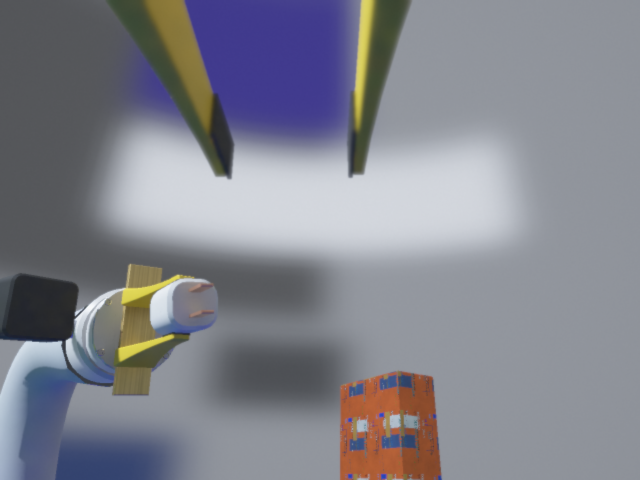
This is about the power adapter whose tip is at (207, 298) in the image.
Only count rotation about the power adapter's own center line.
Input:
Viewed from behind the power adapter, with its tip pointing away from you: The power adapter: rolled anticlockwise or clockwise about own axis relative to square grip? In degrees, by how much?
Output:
5.9 degrees clockwise
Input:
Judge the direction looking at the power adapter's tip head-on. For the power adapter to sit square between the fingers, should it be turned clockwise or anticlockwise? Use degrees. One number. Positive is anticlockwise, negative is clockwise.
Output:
-5.9
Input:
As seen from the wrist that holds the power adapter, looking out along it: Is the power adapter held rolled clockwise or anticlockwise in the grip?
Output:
clockwise
